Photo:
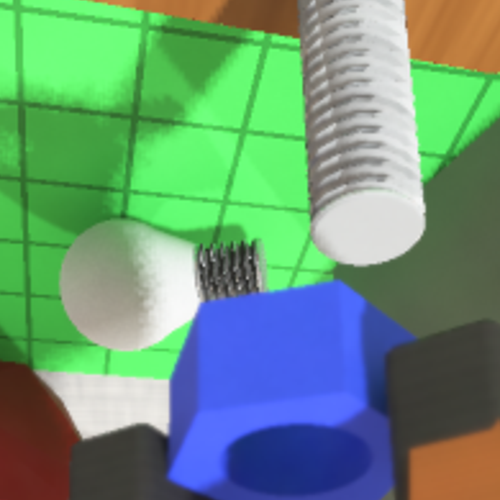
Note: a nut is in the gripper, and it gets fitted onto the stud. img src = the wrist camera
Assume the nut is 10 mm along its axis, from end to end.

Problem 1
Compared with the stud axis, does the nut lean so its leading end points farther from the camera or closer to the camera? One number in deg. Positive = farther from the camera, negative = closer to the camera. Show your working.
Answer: If it were straight, the nut would be seen about 60° from end-on
It's seen about 56° from end-on
Its back end leans 60 - 56 = 4° closer to the camera, so its leading end points farther from the camera
Answer: 4
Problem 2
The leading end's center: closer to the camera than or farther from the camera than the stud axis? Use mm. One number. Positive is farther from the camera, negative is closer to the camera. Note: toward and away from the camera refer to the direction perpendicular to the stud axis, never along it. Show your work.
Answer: Leading end at [292, 357], stud at [367, 232]
Gap along the axis ≈ 19.2 mm
Pushed straight on, it lands at [284, 173]
Its miss has a component of 66.6 px closer to the camera
Scale that way ≈ 6.75 px/mm
Offset = 66.6 / 6.75 = 9.9 mm
Answer: -9.9
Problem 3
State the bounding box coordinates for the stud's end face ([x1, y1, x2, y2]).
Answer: [311, 195, 425, 266]
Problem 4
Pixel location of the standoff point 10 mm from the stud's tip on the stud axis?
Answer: [374, 319]
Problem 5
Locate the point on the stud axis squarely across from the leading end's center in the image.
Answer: [380, 403]
